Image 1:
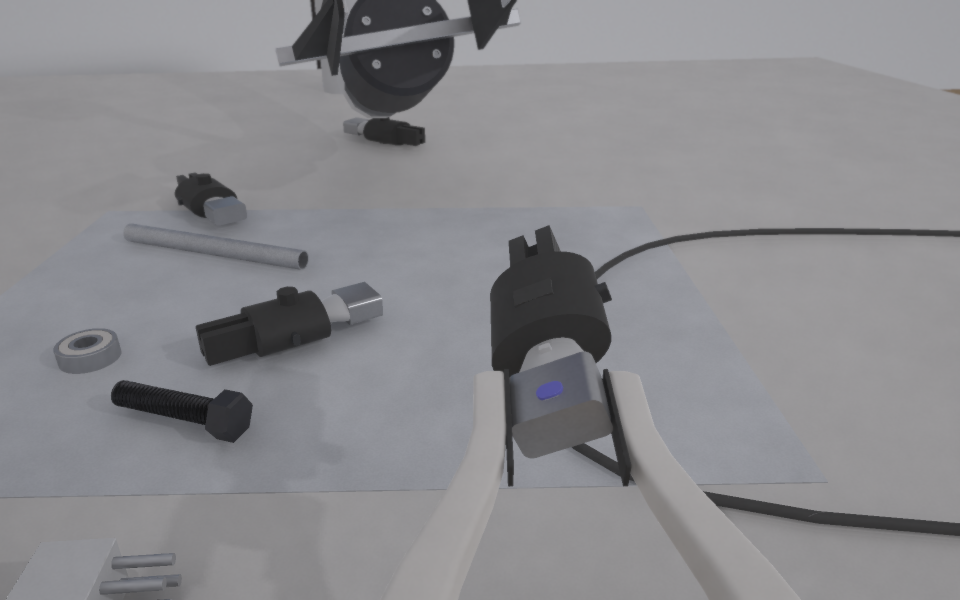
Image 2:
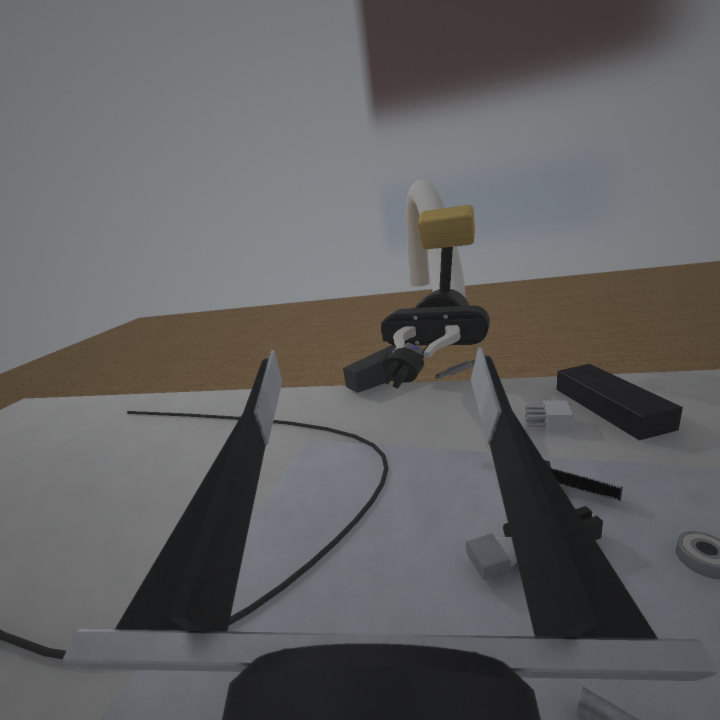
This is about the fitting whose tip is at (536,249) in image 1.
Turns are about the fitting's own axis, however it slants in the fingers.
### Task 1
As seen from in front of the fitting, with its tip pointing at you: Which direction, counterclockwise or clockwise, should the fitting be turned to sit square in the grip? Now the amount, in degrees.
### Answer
counterclockwise, 24°
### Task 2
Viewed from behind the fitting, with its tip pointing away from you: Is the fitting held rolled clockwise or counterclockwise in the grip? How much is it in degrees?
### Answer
counterclockwise, 24°
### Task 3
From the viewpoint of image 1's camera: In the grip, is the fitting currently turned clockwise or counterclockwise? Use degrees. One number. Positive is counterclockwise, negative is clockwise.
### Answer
24
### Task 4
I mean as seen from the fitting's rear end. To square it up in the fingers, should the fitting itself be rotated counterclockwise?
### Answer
no
